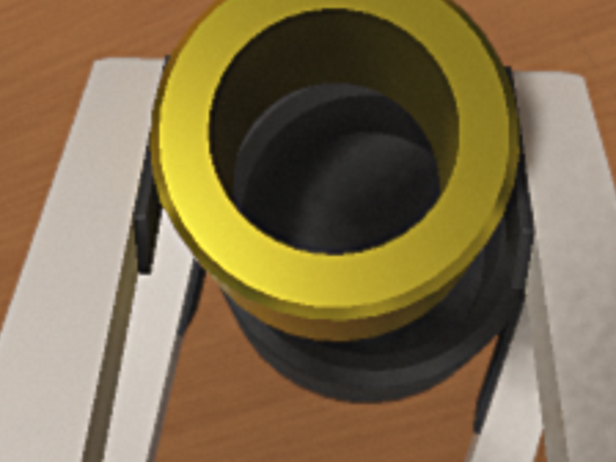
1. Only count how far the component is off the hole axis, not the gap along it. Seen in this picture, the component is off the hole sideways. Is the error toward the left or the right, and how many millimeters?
Toward the left, 4.5 mm

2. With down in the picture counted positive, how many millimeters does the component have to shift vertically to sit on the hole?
-2.3 mm

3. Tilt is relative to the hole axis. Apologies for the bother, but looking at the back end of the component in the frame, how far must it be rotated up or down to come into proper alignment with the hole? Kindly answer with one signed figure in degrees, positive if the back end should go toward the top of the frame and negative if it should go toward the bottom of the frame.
+2°

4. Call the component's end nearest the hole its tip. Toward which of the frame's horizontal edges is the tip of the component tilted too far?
Toward the top edge

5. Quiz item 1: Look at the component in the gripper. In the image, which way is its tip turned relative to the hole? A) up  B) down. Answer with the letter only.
A
